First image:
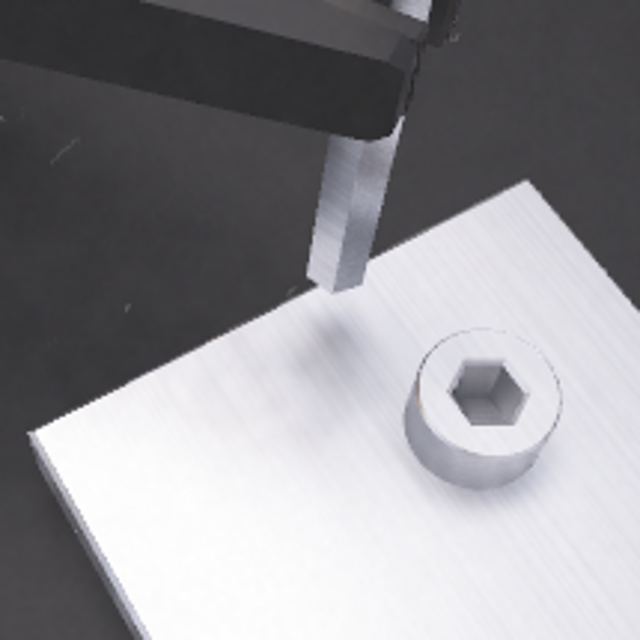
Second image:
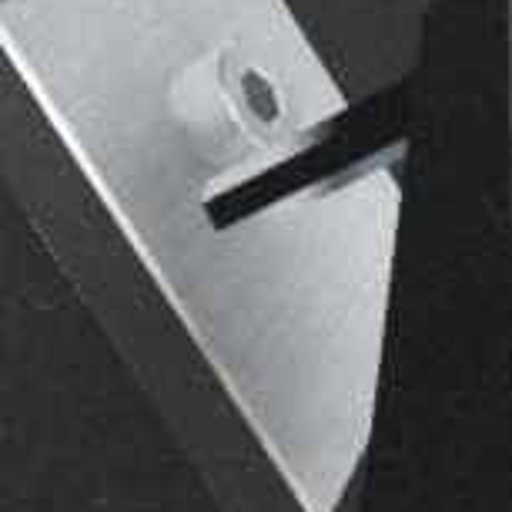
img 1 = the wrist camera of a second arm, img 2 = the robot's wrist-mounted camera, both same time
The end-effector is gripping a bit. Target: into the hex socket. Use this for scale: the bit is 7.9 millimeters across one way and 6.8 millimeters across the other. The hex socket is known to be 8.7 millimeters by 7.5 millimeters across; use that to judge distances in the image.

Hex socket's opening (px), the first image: (489, 391)
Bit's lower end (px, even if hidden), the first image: (336, 269)
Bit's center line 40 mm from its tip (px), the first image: (382, 41)
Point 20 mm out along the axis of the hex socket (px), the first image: (530, 305)
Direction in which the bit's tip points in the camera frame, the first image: [-0.01, 0.44, 0.90]
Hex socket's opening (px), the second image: (263, 95)
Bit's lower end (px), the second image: (220, 211)
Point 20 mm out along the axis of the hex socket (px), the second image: (380, 32)
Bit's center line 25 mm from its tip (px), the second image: (384, 127)
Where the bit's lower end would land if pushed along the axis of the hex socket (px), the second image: (219, 211)
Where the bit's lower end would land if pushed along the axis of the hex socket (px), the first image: (336, 270)

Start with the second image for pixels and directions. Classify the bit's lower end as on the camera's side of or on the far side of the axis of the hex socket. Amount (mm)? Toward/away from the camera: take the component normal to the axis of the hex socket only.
Camera's side, 21.4 mm

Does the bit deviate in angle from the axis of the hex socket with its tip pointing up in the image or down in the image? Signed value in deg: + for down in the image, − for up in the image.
1

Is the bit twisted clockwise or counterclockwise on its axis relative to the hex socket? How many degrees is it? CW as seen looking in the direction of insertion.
Counterclockwise, 19 deg

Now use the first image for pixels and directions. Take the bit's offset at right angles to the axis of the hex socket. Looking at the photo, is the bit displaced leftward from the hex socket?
Yes

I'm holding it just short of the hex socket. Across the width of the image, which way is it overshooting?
To the left.
